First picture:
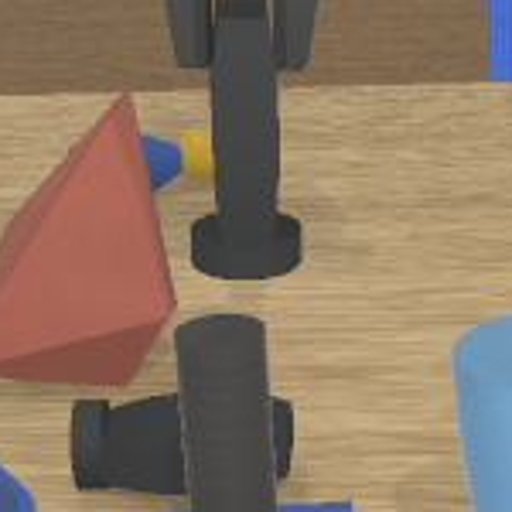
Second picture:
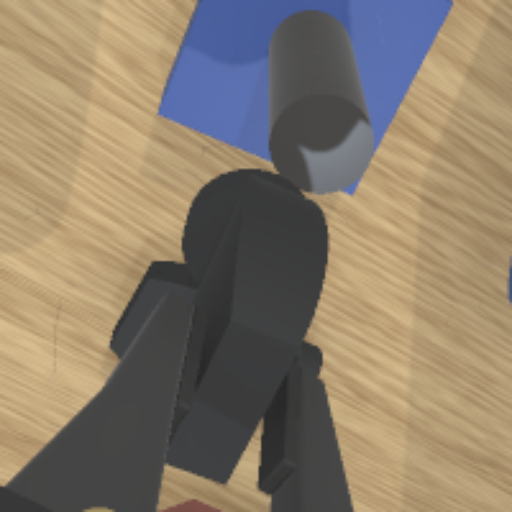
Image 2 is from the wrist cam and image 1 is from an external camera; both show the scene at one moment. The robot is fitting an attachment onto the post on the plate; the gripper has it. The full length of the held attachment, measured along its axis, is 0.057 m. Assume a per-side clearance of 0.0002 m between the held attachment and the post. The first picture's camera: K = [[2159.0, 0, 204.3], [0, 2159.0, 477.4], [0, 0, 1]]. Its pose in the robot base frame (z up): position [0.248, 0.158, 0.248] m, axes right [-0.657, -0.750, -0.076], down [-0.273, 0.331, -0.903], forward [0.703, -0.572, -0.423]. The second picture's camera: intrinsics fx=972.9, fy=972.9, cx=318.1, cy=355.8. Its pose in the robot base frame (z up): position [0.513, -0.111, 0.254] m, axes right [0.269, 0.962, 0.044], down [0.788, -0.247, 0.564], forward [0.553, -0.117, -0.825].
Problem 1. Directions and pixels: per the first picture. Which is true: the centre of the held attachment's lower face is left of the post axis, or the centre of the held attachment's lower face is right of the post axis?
Right
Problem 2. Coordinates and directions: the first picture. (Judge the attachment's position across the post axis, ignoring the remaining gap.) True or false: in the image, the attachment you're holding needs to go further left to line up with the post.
True
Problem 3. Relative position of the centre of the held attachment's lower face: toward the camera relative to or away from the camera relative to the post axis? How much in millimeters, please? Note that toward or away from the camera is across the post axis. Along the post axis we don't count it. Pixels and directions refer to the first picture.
Away, 17.3 mm
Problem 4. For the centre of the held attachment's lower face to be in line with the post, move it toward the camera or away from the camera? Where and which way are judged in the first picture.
Toward
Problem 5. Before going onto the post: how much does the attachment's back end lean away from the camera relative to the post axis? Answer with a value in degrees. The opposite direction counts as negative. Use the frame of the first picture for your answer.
0
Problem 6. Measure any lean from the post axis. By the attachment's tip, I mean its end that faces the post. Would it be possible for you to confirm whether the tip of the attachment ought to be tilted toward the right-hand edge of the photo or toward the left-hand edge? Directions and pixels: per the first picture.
It ought to be tilted toward the right-hand edge.
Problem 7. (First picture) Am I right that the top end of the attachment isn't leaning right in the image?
No
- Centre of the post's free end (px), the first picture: (219,330)
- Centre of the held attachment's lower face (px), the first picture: (246,261)
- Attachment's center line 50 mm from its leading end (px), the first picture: (242,38)
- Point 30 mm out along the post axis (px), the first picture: (208,197)
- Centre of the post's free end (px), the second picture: (321,145)
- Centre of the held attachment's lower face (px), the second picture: (251,229)
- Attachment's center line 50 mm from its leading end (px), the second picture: (232,377)
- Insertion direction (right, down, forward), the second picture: [-0.04, -0.56, 0.82]
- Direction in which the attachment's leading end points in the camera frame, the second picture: [0.00, -0.54, 0.84]
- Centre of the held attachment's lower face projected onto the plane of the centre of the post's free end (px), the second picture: (252,208)
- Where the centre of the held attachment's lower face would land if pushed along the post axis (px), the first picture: (249,300)
